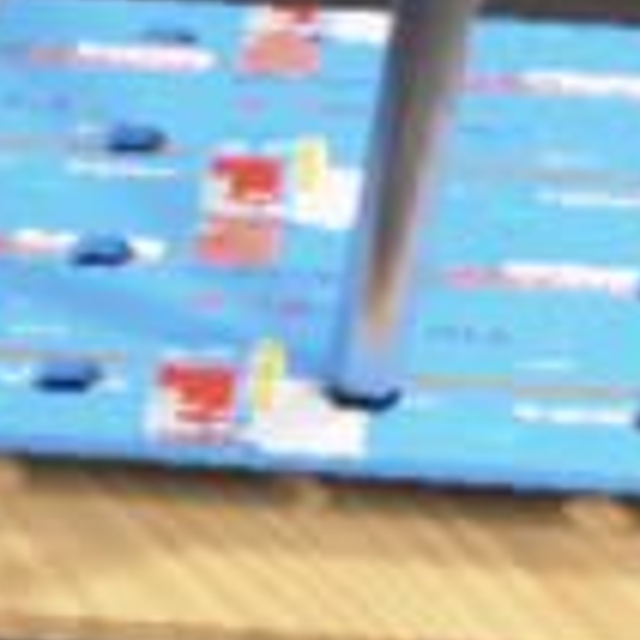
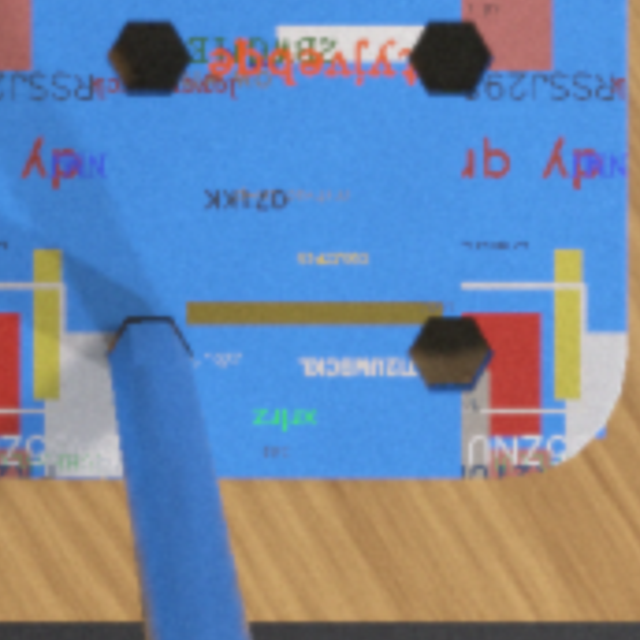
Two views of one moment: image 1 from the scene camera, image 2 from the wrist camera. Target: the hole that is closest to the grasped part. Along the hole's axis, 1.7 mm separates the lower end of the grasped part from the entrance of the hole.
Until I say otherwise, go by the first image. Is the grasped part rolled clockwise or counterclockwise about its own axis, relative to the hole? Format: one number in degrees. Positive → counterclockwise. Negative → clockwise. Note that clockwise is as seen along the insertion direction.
0

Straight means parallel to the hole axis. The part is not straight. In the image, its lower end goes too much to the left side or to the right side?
left

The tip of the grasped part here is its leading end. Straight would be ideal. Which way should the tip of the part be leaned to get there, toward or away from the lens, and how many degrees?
Toward the lens, 7°

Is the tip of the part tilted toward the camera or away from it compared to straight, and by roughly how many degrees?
Away from the camera, 7°
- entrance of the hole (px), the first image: (362, 394)
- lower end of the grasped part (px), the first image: (364, 377)
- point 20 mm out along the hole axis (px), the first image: (370, 219)
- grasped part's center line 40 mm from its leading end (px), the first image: (428, 43)
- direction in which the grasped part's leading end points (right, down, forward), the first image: [-0.14, 0.82, 0.56]
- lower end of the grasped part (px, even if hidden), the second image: (148, 353)
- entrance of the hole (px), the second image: (148, 353)
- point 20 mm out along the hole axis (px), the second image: (139, 431)
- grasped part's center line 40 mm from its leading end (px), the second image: (187, 578)
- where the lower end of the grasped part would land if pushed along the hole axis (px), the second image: (149, 347)
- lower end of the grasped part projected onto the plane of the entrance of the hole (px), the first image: (363, 392)

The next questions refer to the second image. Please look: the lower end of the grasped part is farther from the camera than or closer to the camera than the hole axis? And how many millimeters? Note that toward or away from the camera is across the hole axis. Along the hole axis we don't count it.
closer, 0.6 mm

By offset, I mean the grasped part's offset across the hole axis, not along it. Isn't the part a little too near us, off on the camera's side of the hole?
Yes
